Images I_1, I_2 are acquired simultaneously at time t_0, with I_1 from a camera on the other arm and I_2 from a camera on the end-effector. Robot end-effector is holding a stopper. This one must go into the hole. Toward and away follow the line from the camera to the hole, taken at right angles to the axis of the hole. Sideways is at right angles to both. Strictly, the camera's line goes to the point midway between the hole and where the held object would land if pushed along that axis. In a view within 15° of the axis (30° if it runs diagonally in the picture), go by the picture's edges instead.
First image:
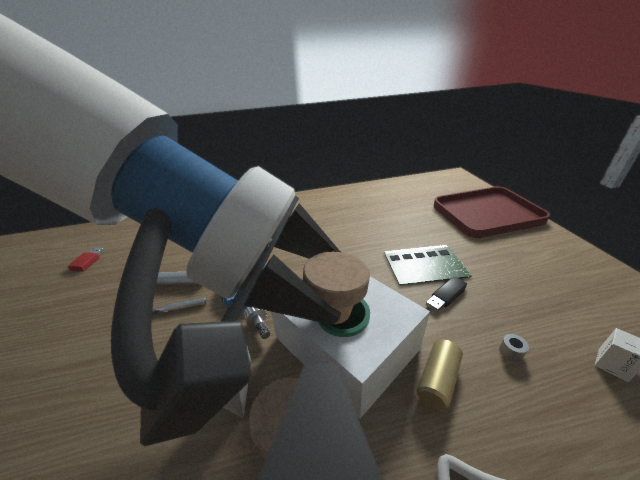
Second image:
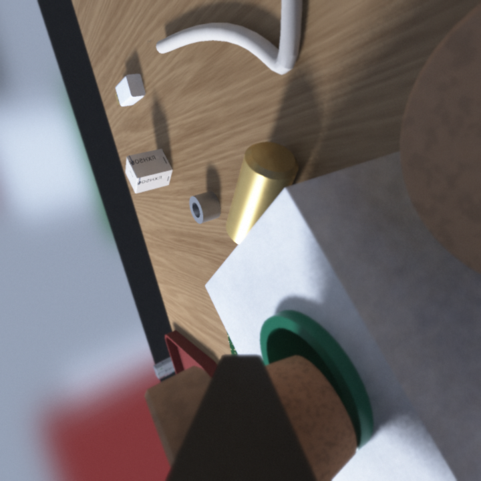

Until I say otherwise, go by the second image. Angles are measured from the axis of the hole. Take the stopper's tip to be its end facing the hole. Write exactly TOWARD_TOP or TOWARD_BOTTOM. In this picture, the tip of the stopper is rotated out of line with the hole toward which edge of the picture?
TOWARD_BOTTOM
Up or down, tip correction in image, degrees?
Up 2.5°
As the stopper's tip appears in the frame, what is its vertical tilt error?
Tip tilted down
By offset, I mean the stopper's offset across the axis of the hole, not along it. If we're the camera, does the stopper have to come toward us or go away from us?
away from us
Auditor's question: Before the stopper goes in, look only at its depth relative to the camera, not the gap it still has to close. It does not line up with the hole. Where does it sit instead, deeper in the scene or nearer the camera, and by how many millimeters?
Nearer the camera, 5 mm
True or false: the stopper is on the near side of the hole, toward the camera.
True
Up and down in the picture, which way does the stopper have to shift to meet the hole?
Up
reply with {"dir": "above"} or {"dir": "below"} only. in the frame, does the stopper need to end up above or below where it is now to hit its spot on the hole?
{"dir": "above"}
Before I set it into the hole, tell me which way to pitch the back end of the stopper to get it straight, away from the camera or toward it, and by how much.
Toward the camera by 5.9°
